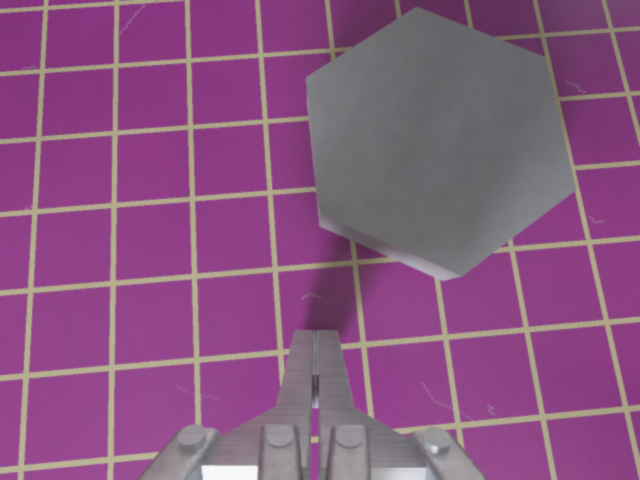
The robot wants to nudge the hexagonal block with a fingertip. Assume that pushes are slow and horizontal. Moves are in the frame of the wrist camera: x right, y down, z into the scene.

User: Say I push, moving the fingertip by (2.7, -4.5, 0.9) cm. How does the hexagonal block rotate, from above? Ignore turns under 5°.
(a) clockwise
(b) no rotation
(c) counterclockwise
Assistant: b
